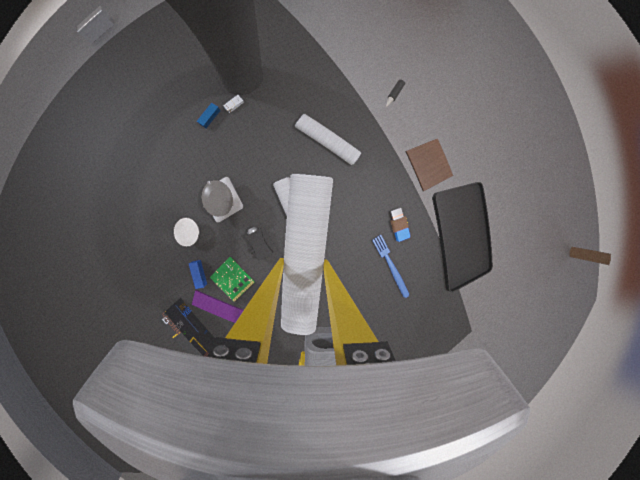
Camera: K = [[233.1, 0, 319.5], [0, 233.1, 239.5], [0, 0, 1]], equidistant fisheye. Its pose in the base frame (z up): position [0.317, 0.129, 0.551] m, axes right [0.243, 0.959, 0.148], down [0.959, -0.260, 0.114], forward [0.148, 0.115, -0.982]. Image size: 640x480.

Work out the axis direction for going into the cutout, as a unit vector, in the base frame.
[0.94, -0.28, -0.19]
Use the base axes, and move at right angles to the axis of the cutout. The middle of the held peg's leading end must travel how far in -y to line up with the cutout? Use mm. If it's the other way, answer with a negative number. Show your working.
Move right ≈ 26.0 mm, along [0.31, 0.94, 0.16]
Move away from the camera ≈ 1.5 mm, along [-0.13, 0.21, -0.97]
y: 26.0 × 0.94 + 1.5 × 0.21 = 24.8 mm
=> -24.8
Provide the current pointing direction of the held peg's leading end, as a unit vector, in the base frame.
[0.93, -0.32, -0.15]
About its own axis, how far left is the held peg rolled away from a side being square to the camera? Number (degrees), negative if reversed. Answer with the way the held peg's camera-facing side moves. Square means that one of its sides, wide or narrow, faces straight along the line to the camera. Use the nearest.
8
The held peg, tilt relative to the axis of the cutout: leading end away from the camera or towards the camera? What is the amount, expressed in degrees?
towards, 2°
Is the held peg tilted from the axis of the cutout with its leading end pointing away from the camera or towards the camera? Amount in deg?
towards, 2°
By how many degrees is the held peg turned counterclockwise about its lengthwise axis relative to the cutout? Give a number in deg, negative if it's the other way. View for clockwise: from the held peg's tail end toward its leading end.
-10
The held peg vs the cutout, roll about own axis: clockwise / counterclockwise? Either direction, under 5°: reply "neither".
clockwise
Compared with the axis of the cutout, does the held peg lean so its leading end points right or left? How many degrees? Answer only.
left, 2°
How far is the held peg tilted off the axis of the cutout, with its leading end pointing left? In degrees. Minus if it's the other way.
2
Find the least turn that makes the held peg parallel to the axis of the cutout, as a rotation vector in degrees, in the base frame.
[1, 2, 2]
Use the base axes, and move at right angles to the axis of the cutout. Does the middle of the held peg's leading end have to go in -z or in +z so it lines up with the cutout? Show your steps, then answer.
Move right ≈ 26.0 mm, along [0.31, 0.94, 0.16]
Move away from the camera ≈ 1.5 mm, along [-0.13, 0.21, -0.97]
z: 26.0 × 0.16 + 1.5 × -0.97 = 2.7 mm
=> +z
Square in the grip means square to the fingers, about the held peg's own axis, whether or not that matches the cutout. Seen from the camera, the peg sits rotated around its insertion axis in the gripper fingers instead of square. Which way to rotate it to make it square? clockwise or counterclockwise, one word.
counterclockwise
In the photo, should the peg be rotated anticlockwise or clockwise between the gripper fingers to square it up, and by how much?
It should be rotated 9° anticlockwise between the fingers.
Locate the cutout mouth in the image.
[328, 340]
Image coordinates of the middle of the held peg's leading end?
[298, 327]
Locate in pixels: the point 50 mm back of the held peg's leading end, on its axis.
[302, 273]
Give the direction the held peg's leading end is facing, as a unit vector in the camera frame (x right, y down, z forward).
[-0.10, 0.96, 0.25]
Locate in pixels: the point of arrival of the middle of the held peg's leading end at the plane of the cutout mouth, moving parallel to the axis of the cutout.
[298, 339]
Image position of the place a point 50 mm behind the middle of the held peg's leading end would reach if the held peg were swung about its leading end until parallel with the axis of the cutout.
[300, 273]
